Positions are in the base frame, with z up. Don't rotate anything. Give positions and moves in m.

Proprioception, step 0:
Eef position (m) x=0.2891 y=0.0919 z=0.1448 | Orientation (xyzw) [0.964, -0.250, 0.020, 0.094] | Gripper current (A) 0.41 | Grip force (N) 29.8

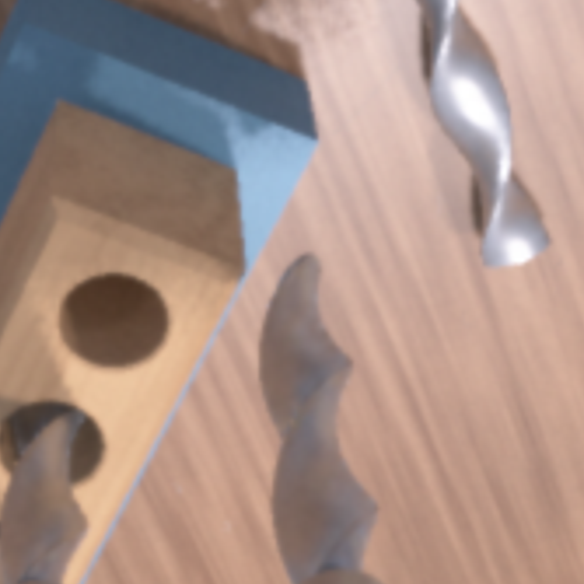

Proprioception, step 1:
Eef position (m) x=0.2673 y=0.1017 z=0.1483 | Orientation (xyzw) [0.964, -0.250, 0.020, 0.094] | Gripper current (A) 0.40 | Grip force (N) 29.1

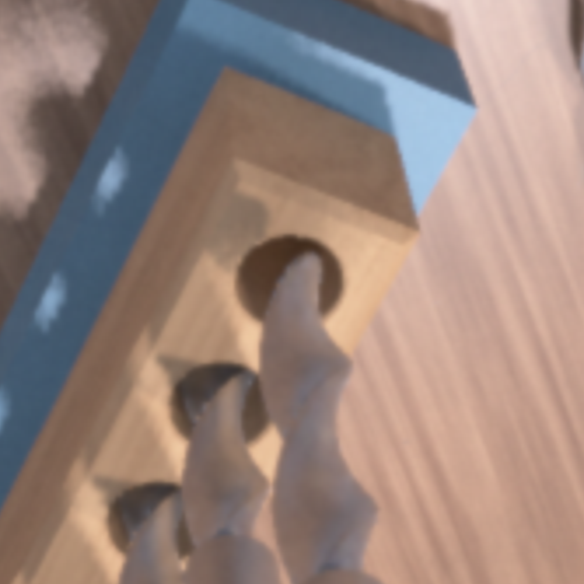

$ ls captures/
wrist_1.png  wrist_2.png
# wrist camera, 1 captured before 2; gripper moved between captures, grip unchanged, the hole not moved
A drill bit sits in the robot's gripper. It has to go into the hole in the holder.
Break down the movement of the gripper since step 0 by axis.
x=-0.0218 y=0.0098 z=0.0035
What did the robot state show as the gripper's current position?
x=0.2673 y=0.1017 z=0.1483
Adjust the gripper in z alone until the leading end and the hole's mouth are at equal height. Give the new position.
x=0.2673 y=0.1017 z=0.1404
